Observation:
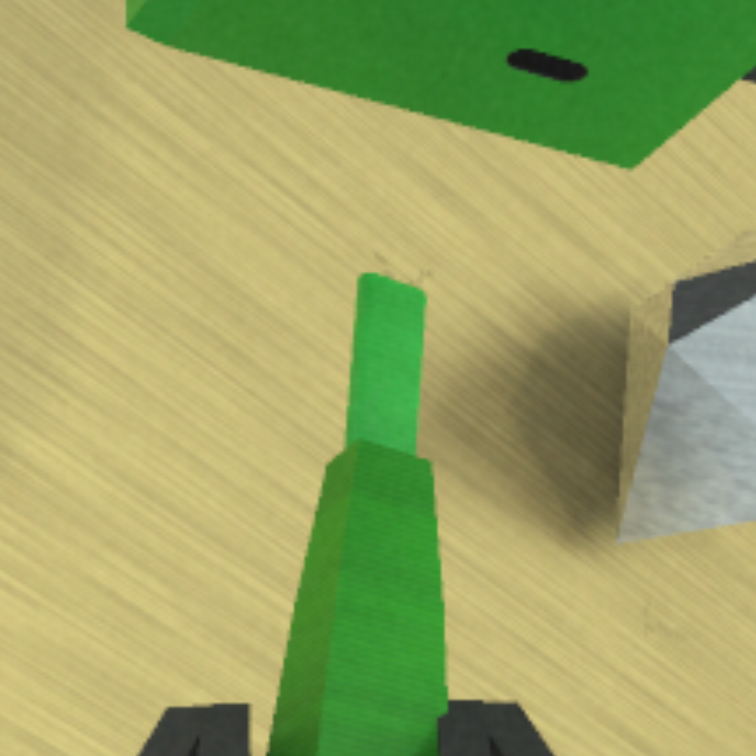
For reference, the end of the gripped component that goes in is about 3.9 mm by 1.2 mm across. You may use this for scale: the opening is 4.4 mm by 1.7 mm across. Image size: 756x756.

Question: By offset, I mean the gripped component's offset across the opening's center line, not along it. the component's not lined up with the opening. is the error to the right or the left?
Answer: to the left
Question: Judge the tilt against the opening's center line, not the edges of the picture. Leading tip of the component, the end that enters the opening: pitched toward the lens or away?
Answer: Away
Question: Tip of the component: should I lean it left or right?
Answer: Left.
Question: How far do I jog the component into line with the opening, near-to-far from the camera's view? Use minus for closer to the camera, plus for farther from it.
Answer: -4 mm
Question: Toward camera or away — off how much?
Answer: 4 mm away from the camera.
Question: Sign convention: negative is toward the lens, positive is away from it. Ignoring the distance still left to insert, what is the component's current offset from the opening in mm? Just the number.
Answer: 4
